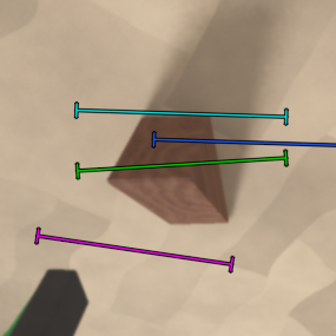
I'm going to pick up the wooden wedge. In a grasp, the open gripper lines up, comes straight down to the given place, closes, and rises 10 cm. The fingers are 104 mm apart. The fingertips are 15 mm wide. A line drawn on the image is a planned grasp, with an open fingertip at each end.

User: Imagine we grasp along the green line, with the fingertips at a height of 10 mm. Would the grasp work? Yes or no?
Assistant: Yes
